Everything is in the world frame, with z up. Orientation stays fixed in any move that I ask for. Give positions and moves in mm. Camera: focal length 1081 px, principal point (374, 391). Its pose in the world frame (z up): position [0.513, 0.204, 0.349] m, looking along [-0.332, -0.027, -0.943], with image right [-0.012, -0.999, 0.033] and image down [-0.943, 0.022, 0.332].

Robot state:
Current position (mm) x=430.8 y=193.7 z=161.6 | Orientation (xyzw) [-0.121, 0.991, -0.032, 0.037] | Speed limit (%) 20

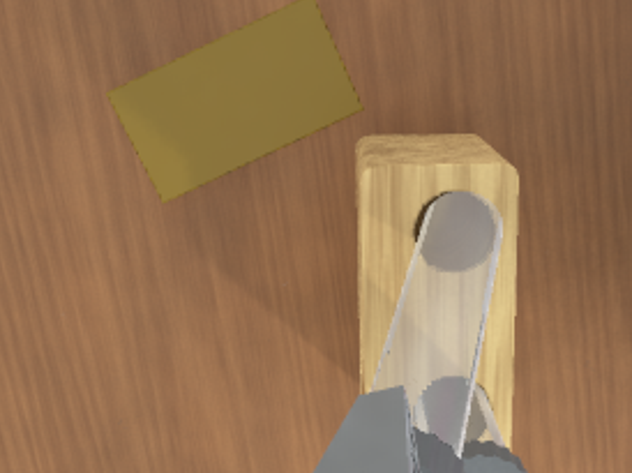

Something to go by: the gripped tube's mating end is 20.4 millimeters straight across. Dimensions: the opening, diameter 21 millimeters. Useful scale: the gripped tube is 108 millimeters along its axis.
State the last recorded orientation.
[-0.121, 0.991, -0.032, 0.037]
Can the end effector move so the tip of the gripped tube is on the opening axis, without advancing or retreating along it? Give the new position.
x=428.4 y=195.6 z=161.6
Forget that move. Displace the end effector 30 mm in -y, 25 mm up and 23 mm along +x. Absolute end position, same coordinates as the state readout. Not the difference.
x=453.8 y=163.7 z=186.6
